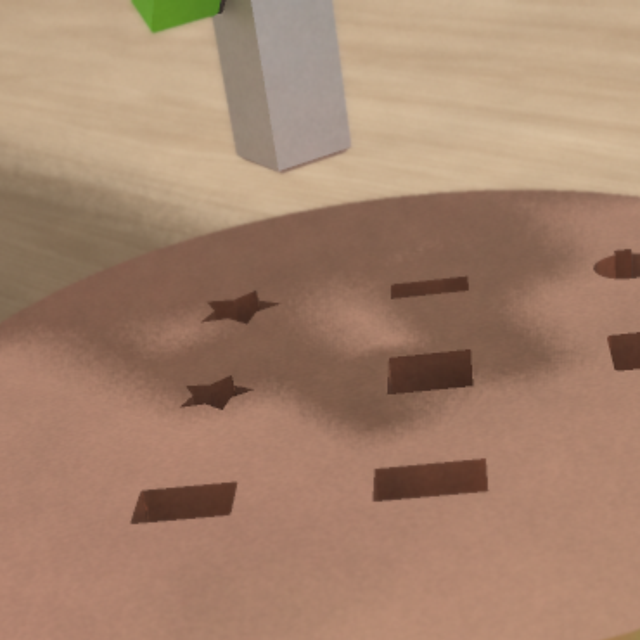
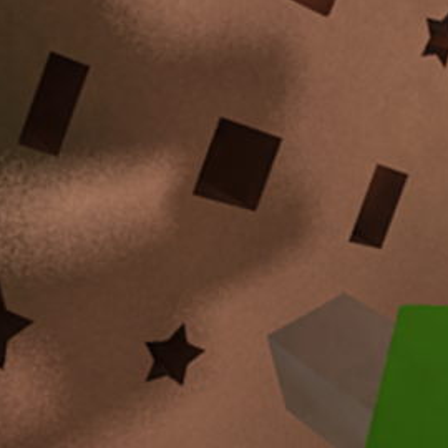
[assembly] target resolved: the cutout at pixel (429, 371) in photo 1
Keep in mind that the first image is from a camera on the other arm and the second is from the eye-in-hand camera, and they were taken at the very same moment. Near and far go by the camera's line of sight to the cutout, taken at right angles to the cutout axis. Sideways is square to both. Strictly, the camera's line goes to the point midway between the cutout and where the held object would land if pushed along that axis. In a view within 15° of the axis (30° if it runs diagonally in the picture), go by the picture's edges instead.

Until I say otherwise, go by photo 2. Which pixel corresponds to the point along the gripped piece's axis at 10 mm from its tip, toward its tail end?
(370, 389)

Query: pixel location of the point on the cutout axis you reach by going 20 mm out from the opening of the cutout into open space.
(326, 213)

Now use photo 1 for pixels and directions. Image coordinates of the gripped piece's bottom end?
(294, 156)

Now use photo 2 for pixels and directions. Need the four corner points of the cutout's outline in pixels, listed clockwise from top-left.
(220, 116), (282, 138), (255, 211), (191, 194)

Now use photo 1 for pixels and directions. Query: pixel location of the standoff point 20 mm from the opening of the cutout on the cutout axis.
(413, 223)

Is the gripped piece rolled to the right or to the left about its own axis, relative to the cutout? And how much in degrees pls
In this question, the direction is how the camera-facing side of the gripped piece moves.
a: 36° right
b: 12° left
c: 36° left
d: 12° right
a

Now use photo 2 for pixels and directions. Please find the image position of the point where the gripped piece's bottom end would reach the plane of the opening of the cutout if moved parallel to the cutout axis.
(184, 255)

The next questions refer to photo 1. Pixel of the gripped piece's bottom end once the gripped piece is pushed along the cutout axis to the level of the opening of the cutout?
(327, 370)

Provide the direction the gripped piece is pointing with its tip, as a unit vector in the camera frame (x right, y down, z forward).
[0.13, 0.81, 0.57]

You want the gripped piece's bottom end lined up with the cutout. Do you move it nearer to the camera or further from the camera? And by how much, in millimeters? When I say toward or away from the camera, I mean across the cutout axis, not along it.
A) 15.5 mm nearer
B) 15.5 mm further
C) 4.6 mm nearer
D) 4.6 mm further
C

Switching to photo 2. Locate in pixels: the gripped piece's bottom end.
(310, 348)

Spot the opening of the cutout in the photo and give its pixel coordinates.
(238, 165)
